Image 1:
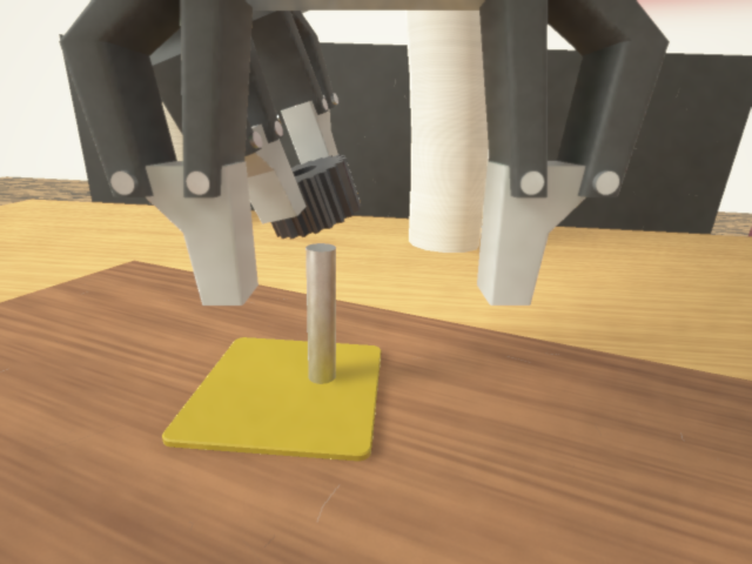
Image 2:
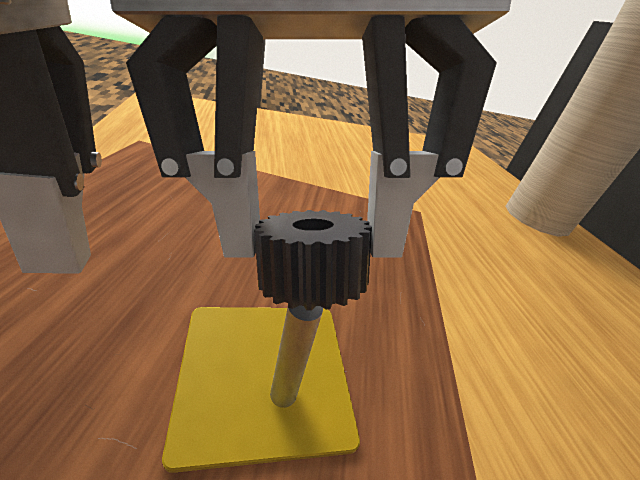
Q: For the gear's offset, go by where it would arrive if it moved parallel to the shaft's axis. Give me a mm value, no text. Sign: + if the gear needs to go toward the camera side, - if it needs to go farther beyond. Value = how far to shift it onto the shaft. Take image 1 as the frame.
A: 1.0
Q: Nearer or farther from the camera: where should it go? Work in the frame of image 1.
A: nearer
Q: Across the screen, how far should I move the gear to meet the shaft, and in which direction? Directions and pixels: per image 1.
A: 0.9 mm to the right
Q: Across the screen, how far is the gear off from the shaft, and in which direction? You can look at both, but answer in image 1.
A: 0.9 mm to the left
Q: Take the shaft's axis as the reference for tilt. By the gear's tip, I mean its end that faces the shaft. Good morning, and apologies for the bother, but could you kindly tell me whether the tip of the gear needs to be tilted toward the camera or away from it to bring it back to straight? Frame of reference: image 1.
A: Toward
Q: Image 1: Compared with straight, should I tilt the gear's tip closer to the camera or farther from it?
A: Closer to the camera.
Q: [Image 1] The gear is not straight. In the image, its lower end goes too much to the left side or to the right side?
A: right
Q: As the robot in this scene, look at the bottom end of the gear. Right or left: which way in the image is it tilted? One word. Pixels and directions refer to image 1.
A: right
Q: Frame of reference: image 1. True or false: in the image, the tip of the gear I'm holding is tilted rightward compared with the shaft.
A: True
